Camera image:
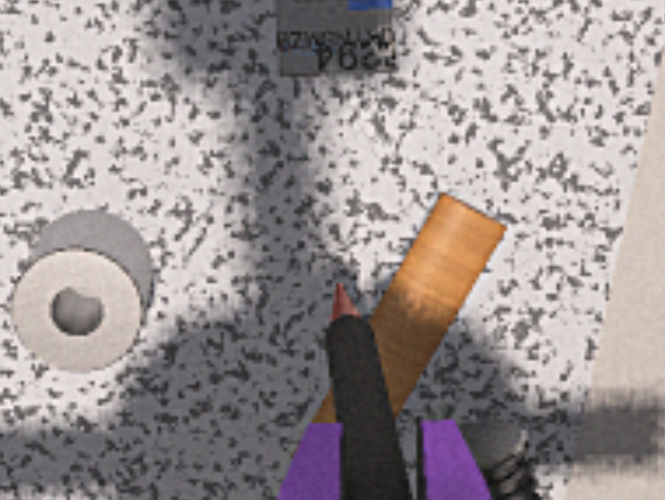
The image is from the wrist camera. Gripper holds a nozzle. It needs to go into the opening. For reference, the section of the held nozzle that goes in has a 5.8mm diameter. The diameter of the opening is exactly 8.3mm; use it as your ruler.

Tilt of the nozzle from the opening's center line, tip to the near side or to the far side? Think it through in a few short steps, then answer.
Tip at (339, 286)
50 mm back along its center line: (364, 417)
If it were straight, that would be at (362, 399)
The difference has a component of 18.2 px to the far side
At about 7.41 px/mm, that's 18.2 / 7.41 = 2.5 mm
Its back end leans asin(2.5 / 50) = 3° that way, so its tip points to the near side
Answer: Near side
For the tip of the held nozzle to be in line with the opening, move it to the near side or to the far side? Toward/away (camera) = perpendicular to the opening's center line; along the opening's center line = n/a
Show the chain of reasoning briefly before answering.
Tip at (339, 286), opening at (77, 311)
Gap along the axis ≈ 1.8 mm
Pushed straight in, it lands at (338, 283)
Its miss has a component of 48.4 px to the near side
Scale that way ≈ 6.09 px/mm
Offset = 48.4 / 6.09 = 7.9 mm
Answer: Far side
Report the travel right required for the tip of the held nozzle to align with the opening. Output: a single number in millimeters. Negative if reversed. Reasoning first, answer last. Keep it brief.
Tip at (339, 286), opening at (77, 311)
Gap along the axis ≈ 1.8 mm
Pushed straight in, it lands at (338, 283)
Its miss has a component of 258.5 px right
Scale that way ≈ 6.42 px/mm
Offset = 258.5 / 6.42 = 40.3 mm
Answer: -40.3
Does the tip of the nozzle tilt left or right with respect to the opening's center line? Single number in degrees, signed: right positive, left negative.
-1
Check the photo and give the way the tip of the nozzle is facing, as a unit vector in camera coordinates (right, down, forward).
[-0.11, -0.37, 0.92]
